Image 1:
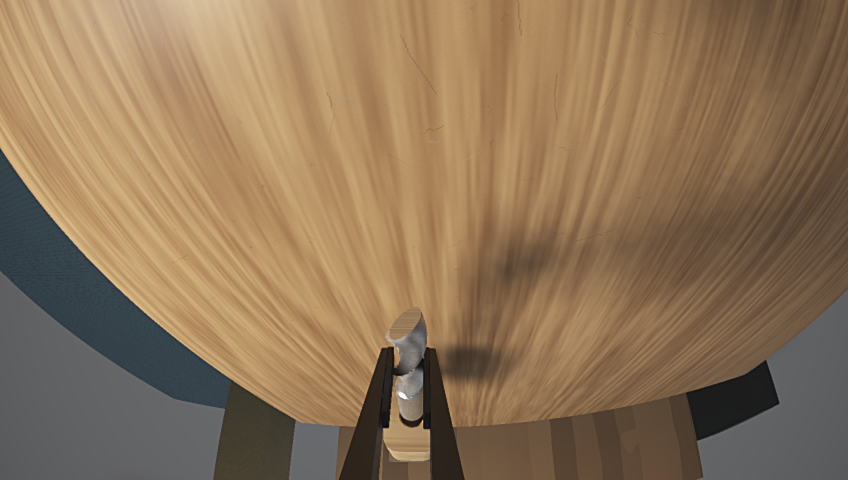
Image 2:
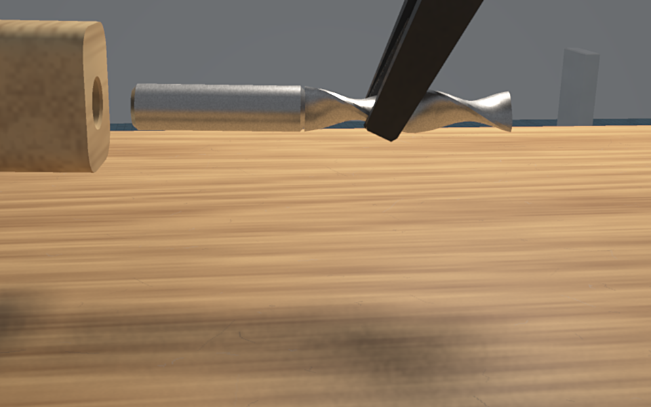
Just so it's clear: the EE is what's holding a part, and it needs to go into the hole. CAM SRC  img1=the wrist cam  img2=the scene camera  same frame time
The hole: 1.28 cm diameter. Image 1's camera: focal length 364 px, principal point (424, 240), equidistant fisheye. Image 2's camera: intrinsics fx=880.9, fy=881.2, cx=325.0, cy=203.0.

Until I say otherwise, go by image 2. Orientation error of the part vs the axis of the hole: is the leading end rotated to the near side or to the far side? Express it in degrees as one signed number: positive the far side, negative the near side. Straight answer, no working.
0
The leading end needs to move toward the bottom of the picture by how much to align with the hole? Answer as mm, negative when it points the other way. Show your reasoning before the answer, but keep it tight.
Leading end at (133, 106), hole at (97, 102)
Gap along the axis ≈ 9.5 mm
Pushed straight in, it lands at (97, 106)
Its miss has a component of 3.5 px toward the bottom of the picture
Scale that way ≈ 3.74 px/mm
Offset = 3.5 / 3.74 = 0.9 mm
Final answer: -0.9
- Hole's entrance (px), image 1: (412, 415)
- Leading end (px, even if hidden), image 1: (411, 410)
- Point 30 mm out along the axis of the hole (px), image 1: (410, 402)
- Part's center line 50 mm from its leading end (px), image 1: (409, 381)
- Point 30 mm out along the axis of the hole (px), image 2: (209, 104)
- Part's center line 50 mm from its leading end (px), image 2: (318, 109)
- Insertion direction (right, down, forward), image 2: [-1.00, -0.01, -0.05]
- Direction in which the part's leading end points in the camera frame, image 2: [-1.00, -0.01, -0.05]
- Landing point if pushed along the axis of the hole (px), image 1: (412, 413)
